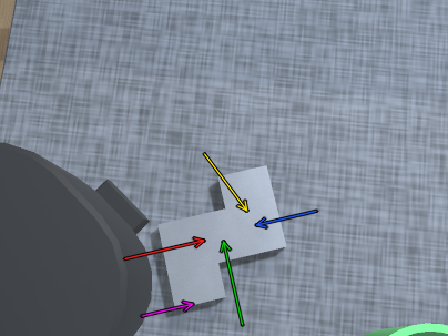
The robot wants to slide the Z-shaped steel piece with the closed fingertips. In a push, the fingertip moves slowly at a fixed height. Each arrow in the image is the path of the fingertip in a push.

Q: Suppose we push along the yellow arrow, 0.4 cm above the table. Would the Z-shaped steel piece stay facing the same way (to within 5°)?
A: No.
